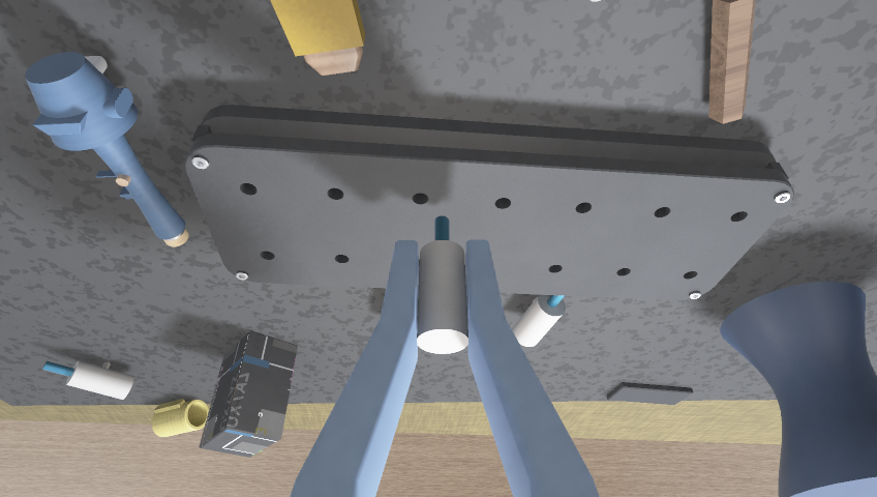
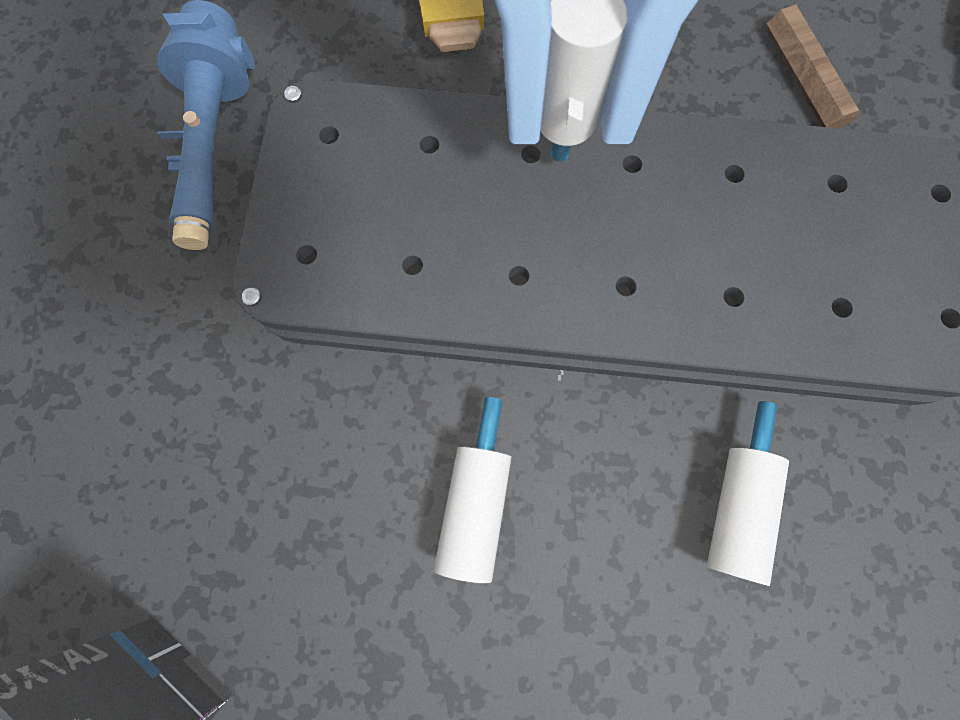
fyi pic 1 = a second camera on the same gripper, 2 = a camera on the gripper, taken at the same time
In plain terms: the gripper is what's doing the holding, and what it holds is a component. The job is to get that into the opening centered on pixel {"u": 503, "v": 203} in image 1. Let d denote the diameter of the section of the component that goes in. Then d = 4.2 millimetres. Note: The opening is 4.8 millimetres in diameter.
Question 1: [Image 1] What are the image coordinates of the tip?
(441, 220)
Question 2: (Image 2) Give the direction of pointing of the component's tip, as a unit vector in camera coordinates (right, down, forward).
[0.00, 0.22, 0.97]
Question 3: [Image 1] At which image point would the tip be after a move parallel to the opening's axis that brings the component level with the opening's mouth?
(441, 206)
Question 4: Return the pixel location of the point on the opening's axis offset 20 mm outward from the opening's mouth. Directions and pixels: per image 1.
(509, 257)
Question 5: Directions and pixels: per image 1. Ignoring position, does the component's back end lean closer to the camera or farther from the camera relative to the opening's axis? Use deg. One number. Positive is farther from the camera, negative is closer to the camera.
0
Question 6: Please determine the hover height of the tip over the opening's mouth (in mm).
5.5 mm
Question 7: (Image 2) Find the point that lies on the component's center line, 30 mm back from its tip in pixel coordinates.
(579, 55)
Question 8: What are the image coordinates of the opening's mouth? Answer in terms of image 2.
(632, 164)
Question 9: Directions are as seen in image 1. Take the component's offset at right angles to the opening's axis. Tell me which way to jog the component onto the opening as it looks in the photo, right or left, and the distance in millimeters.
Right, 18.1 millimeters
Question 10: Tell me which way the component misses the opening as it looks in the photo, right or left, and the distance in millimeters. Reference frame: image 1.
Left, 18.1 millimeters
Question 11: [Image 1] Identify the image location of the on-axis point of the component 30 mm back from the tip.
(442, 309)
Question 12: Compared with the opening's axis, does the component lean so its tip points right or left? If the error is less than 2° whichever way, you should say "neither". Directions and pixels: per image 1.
neither
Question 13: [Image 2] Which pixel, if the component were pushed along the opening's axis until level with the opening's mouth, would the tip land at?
(556, 167)
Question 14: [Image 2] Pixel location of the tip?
(559, 153)
